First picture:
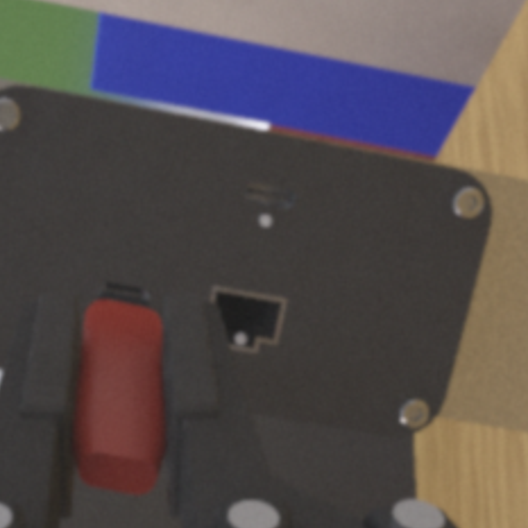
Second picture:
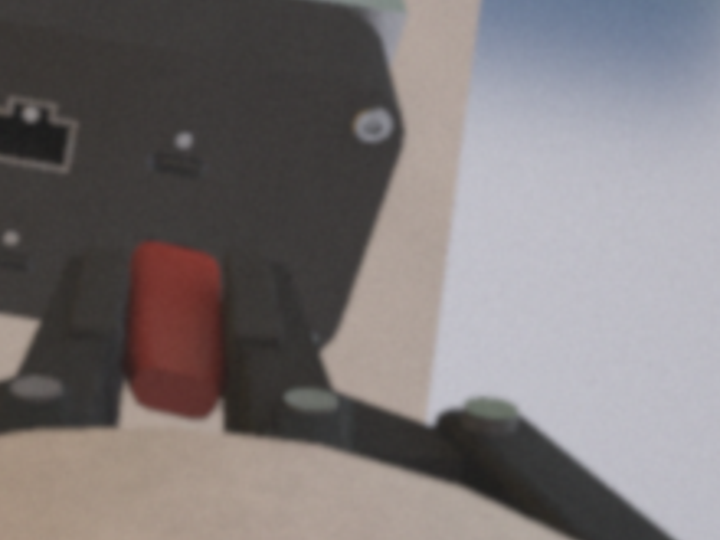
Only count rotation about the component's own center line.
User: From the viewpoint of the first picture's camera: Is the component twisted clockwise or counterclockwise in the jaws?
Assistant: Clockwise
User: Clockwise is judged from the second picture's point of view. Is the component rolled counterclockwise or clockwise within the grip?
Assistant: Clockwise
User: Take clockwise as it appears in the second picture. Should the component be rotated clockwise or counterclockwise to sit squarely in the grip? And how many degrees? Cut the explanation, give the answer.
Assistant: 12.6° counterclockwise
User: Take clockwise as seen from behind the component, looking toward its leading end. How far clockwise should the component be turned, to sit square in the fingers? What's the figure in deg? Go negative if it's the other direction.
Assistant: -12.6
